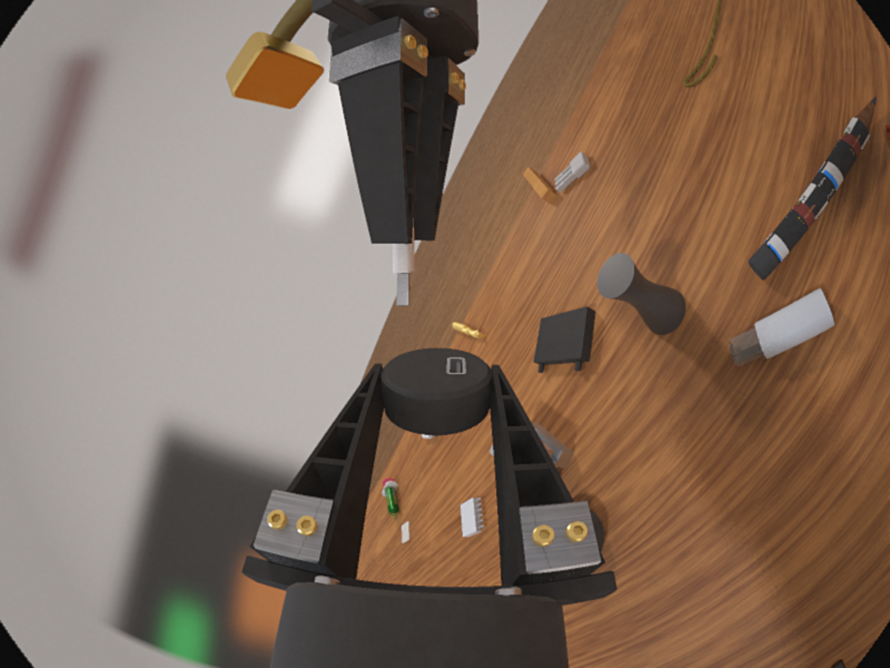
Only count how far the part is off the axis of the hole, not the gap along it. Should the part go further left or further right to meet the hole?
right
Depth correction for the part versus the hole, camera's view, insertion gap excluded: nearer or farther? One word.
nearer
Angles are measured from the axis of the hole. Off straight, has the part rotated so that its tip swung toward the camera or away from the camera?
Toward the camera
